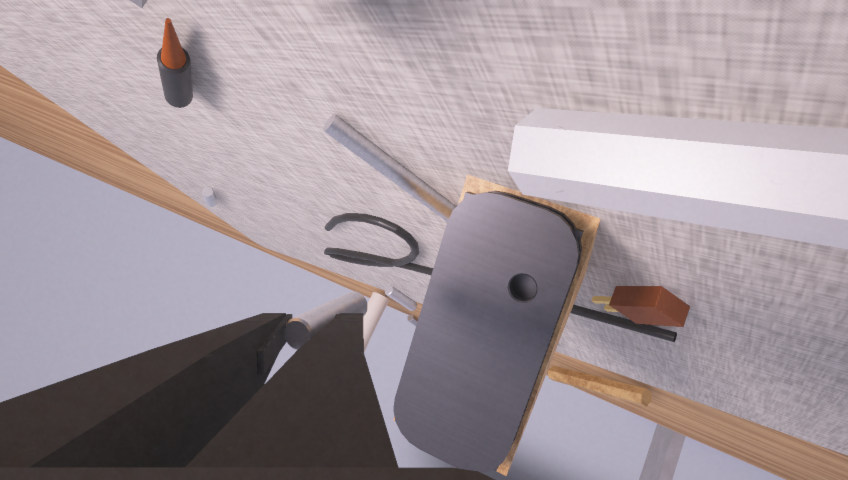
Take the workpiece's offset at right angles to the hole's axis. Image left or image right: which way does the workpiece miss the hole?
Image left
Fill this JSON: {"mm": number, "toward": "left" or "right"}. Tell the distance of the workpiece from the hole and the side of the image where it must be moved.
{"mm": 42.9, "toward": "right"}
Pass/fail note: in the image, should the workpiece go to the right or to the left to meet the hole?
To the right
